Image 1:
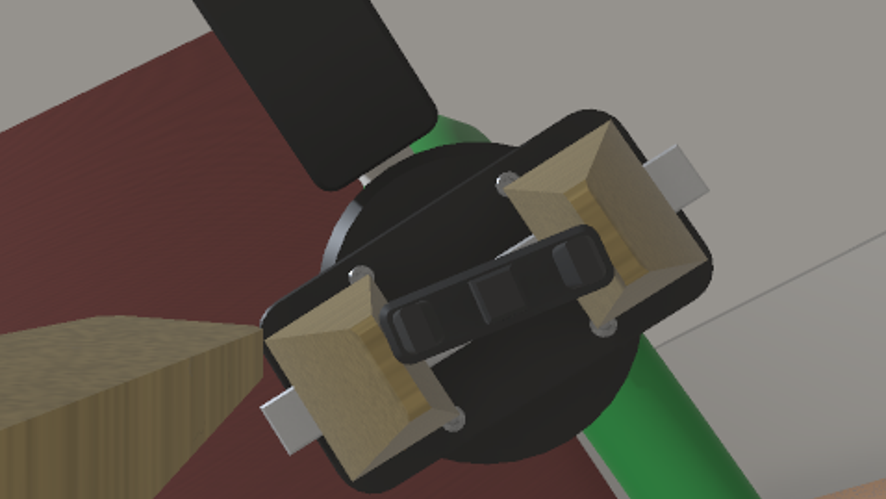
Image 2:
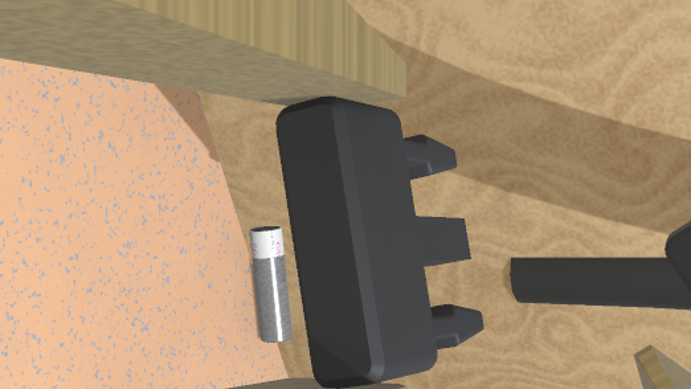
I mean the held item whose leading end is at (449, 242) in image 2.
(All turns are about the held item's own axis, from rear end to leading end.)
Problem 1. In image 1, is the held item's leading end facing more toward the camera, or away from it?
Toward

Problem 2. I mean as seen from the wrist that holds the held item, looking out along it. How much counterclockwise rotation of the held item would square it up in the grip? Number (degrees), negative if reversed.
-10.0

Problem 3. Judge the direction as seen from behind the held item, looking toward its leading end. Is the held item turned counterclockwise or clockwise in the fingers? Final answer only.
Counterclockwise

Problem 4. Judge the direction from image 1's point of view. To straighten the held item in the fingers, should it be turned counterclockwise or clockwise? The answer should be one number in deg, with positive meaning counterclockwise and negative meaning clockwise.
10.0
